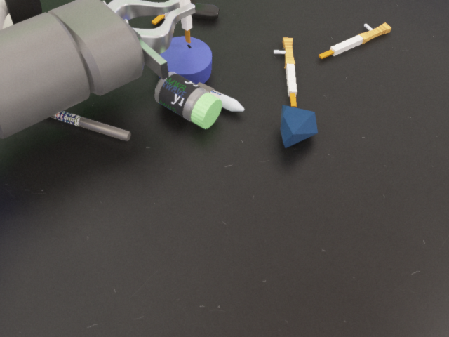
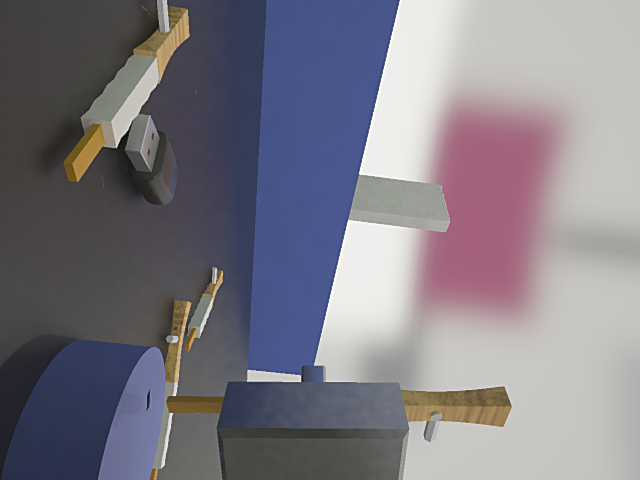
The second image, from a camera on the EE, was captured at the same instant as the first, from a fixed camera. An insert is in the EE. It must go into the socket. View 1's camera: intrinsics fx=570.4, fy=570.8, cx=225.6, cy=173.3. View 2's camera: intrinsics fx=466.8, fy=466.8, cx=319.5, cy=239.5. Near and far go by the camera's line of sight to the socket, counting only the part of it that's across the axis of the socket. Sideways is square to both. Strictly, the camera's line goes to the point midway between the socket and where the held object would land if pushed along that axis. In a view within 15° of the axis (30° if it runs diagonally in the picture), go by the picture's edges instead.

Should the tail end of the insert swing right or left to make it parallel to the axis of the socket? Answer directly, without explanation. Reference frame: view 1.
right
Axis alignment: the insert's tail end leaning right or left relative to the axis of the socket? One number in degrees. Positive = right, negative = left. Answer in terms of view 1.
-4
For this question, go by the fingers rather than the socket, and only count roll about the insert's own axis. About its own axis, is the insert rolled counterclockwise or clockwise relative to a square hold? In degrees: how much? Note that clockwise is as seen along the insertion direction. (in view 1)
Hard to tell from this view: somewhere between 11° clockwise and 29° counterclockwise. I'd look again from closer, or from another side.
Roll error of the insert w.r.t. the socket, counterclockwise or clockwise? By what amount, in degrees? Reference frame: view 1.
Can't tell exactly from this view: somewhere between 4° counterclockwise and 44° counterclockwise. I'd look again from closer, or from another side.
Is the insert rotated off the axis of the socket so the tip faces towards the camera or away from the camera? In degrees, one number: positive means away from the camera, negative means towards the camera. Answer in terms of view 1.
-6
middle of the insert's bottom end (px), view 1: (188, 42)
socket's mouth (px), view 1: (189, 46)
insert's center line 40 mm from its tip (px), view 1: (185, 3)
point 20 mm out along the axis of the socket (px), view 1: (189, 29)
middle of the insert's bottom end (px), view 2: (168, 404)
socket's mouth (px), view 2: (148, 400)
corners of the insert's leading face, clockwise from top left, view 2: (167, 395), (171, 406), (169, 413), (165, 402)
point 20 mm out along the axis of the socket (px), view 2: (224, 407)
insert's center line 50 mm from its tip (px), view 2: (359, 405)
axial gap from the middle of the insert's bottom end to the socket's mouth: 5.5 mm
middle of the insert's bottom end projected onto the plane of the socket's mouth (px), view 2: (147, 402)
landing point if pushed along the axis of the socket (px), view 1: (188, 46)
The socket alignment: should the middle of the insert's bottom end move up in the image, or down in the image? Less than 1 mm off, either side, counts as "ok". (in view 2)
ok
